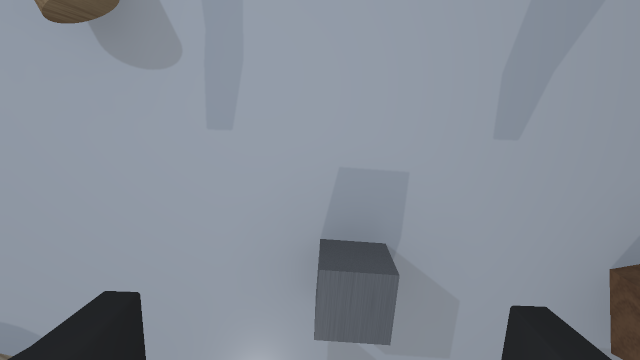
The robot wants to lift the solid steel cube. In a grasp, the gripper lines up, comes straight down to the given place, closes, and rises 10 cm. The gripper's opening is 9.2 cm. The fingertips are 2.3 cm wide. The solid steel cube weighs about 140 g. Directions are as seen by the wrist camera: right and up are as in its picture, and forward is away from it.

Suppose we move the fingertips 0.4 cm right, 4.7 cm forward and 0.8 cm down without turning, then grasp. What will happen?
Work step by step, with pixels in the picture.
Open fingertips: (215, 301) and (449, 309)
Their height above the table: 0.8 cm
Way in: clear.
The fingers overlap it by 1.8 cm from their tips.
Width at the pads: 2.6 cm
Once gripped, the pads press on it head-on.
Weight: about 140 g
Center of mass: (352, 288), 0.9 cm horizontally from the middle of where it's gripped
The pads can hold that.
Answer: It's held firmly, and lifts cleanly.
